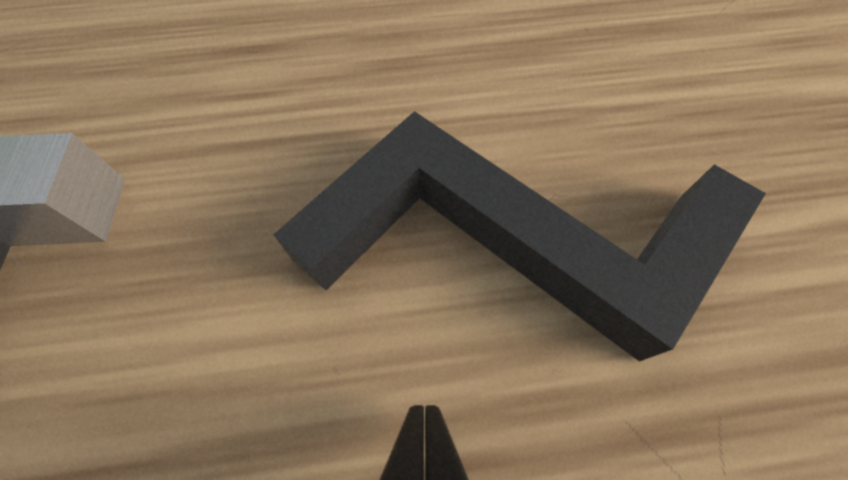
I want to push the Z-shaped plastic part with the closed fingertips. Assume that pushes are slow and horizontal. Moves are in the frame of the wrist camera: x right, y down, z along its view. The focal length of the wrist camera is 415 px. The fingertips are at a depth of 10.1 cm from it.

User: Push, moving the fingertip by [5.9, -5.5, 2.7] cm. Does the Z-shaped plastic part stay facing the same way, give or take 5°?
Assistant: No.

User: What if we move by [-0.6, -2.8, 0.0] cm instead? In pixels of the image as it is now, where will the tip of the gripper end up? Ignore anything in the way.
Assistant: [399, 301]

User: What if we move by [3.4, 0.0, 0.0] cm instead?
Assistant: [564, 414]

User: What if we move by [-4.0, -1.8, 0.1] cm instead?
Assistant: [260, 339]
